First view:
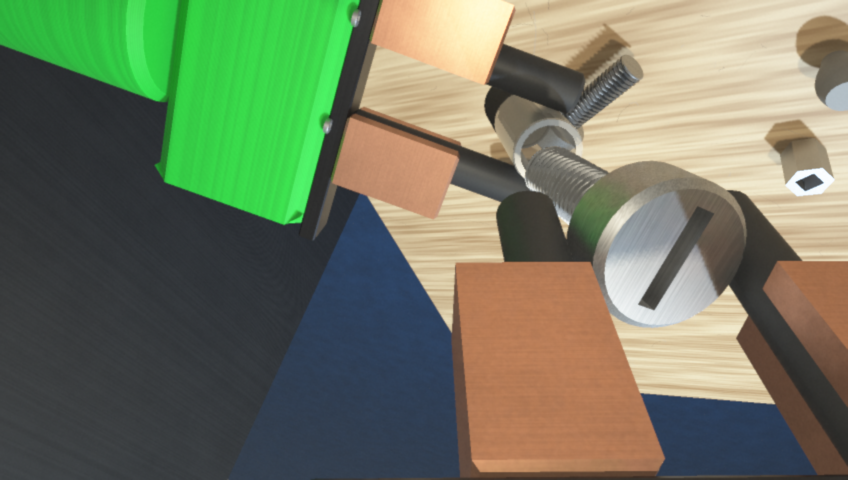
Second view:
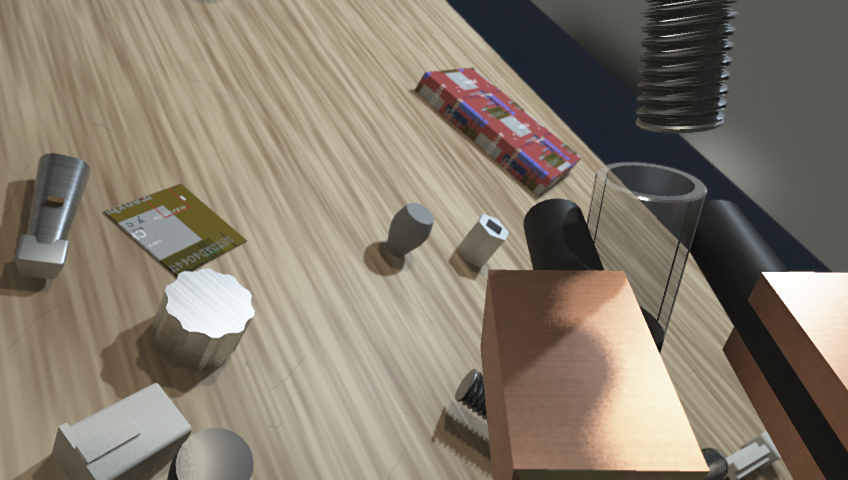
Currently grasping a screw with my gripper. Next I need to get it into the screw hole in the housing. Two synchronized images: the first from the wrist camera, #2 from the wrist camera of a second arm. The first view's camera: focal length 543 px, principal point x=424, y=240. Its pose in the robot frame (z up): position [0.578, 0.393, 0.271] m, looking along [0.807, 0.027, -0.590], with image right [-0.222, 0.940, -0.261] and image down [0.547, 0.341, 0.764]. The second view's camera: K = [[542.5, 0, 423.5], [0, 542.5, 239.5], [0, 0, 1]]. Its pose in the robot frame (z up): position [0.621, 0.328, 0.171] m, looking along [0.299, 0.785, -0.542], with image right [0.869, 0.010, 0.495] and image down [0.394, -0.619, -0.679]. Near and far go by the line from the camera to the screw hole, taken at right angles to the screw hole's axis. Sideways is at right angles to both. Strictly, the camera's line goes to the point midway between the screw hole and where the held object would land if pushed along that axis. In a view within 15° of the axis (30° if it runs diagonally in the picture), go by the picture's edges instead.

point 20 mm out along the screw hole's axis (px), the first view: x=566, y=176
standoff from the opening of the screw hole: 12.3 mm
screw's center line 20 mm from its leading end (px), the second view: x=688, y=12
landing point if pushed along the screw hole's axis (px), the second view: x=664, y=183
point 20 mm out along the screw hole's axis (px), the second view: x=672, y=80
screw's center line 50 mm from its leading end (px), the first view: x=638, y=234
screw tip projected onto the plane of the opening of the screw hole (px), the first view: x=540, y=157
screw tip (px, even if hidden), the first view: x=550, y=171
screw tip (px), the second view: x=678, y=123
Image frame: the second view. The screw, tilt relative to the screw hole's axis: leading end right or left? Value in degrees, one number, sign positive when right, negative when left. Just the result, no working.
8
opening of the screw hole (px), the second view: x=649, y=179
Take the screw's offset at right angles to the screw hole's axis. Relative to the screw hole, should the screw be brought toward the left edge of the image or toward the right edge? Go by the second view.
It should be brought toward the left edge.
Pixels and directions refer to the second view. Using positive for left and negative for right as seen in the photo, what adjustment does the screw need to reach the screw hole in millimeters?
+2.8 mm
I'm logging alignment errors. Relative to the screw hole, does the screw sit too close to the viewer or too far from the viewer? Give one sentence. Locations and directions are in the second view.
It sits too close to the viewer.
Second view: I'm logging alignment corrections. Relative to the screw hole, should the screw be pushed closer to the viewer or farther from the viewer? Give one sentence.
It should be pushed farther from the viewer.
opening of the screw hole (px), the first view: x=548, y=152
